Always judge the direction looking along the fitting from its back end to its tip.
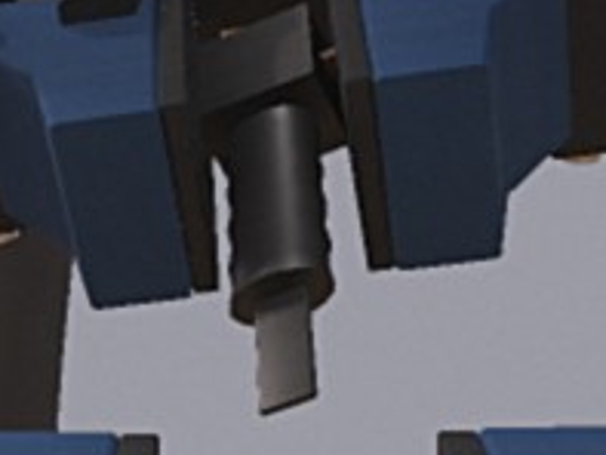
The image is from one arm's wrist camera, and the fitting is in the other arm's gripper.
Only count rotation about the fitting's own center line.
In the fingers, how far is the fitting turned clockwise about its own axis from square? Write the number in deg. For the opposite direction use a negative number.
+17
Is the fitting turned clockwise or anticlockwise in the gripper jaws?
clockwise
